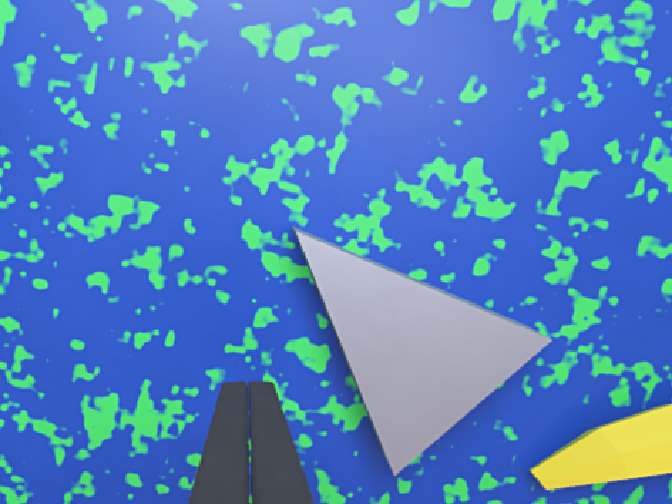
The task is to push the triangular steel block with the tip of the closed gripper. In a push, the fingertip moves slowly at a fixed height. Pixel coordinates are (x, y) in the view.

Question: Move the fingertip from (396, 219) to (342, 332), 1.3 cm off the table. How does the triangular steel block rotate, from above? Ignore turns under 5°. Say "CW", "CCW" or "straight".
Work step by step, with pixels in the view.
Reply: In the view, it goes mostly down.
The center of mass is at (407, 344).
The push's line passes left of the center of mass.
Pushing down, left of the center of mass, turns it counterclockwise.
Answer: CCW
